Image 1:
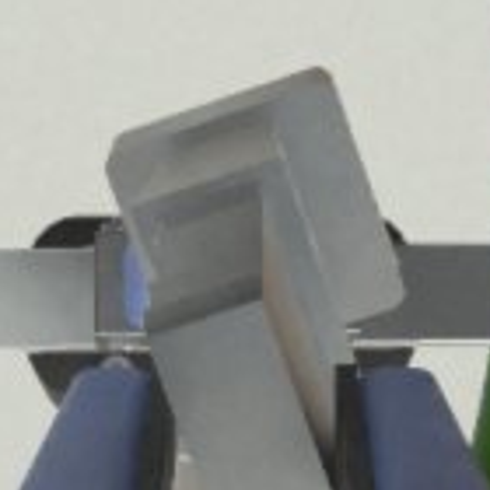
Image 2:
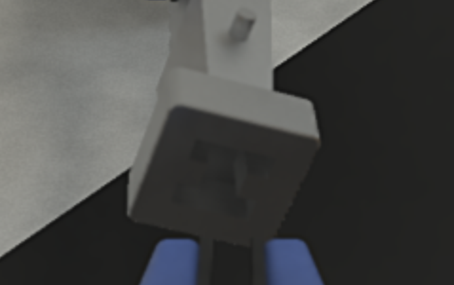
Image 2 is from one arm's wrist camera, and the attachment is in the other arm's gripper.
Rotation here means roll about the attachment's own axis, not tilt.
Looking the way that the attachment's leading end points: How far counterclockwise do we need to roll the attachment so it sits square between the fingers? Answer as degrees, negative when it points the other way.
-19.2
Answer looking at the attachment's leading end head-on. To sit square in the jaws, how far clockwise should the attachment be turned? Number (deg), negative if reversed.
-19.2
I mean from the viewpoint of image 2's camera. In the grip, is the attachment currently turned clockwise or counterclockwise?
Clockwise
